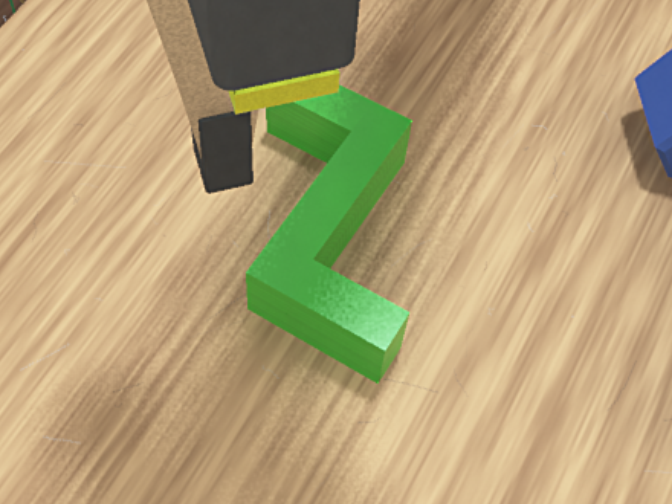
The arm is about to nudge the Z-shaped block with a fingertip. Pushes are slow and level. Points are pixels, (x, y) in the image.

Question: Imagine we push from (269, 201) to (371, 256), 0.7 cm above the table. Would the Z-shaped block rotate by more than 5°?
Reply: Yes
